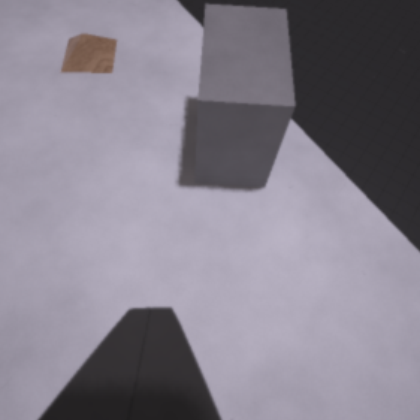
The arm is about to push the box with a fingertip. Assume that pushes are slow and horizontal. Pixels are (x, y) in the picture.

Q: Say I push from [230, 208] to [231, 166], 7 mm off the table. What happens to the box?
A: It slides along with almost no turn.
